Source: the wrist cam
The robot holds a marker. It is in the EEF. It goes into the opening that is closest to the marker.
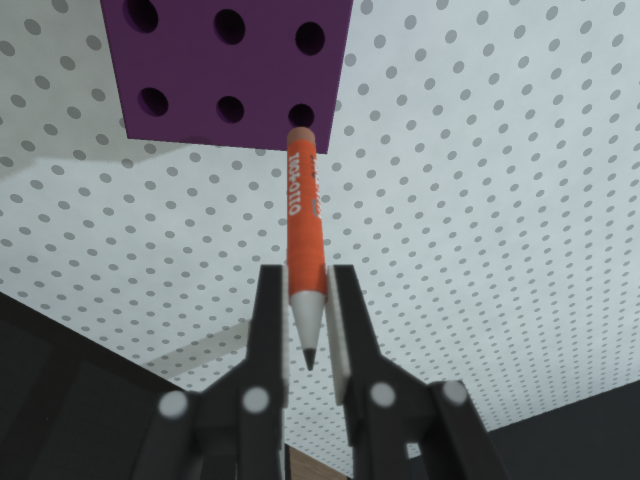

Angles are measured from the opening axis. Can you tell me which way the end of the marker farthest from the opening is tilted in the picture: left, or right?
Left
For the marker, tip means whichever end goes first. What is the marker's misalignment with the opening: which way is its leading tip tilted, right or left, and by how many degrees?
Right, 7 degrees
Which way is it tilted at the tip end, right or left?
right
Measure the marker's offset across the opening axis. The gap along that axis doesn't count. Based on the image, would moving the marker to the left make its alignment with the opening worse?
Yes
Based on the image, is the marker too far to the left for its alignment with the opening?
Yes
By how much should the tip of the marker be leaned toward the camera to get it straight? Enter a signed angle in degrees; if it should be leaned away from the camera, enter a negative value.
-11°
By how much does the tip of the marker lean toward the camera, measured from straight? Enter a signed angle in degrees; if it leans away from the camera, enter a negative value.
11°
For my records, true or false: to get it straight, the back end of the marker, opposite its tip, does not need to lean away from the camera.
True
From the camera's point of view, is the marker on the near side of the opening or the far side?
The near side.
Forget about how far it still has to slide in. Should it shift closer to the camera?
No
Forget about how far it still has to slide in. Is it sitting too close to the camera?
Yes
